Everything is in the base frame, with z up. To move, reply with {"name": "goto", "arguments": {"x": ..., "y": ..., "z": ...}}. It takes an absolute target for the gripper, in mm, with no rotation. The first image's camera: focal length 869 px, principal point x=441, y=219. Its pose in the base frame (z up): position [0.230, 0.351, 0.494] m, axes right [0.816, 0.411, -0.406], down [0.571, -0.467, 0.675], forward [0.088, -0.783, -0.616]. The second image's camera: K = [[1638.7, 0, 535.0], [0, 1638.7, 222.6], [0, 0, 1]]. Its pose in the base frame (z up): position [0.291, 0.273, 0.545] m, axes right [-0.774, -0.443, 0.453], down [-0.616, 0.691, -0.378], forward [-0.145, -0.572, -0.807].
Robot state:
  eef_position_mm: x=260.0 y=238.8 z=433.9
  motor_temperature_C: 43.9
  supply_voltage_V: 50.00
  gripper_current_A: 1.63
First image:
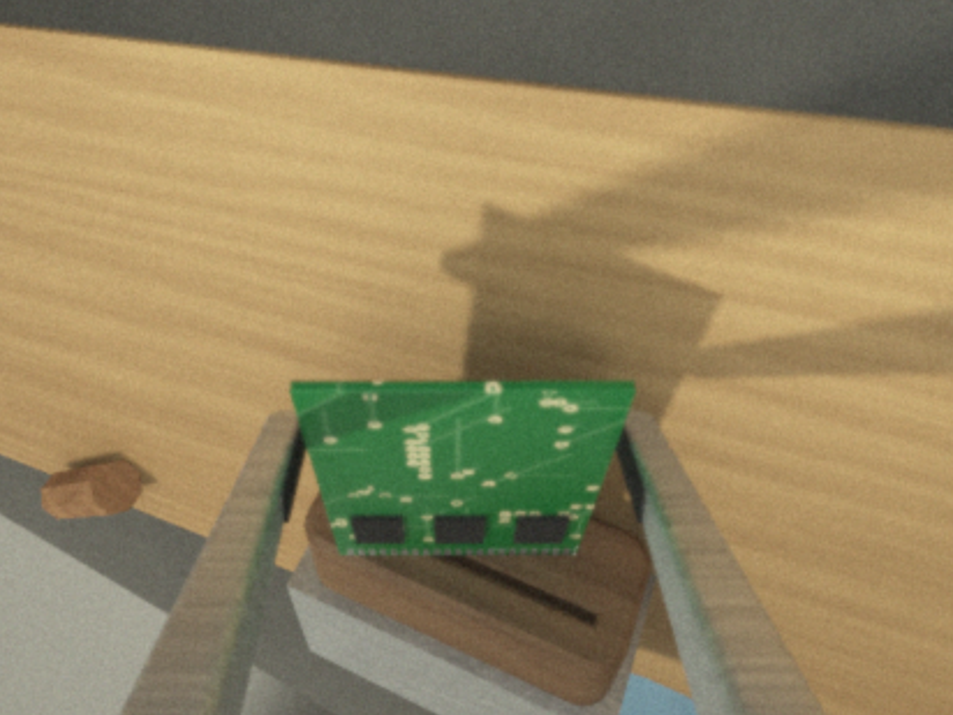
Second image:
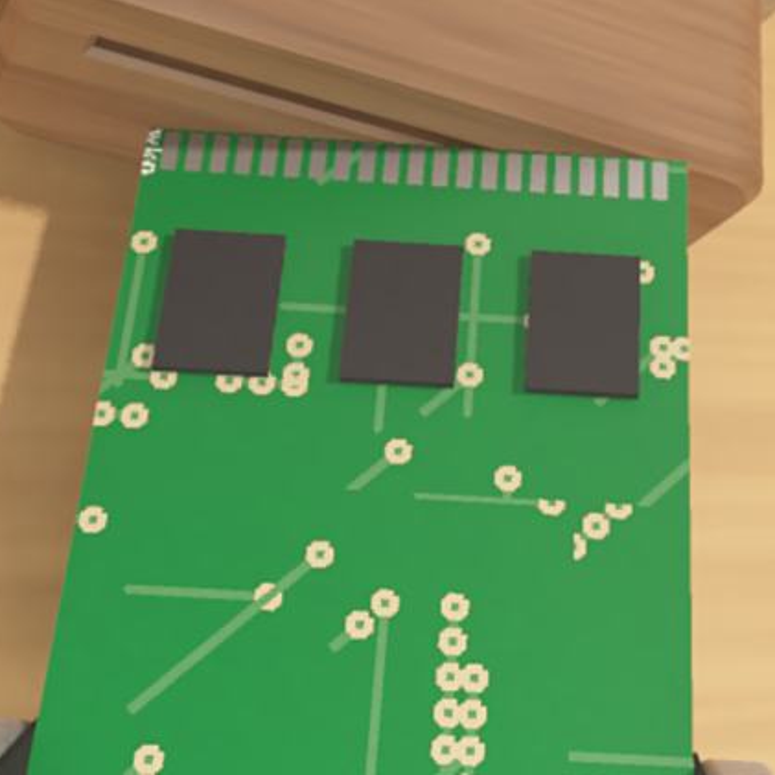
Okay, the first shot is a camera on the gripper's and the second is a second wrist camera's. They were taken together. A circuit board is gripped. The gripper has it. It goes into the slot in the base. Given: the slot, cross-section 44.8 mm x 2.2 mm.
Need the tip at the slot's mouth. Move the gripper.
{"name": "goto", "arguments": {"x": 264.6, "y": 240.8, "z": 434.9}}
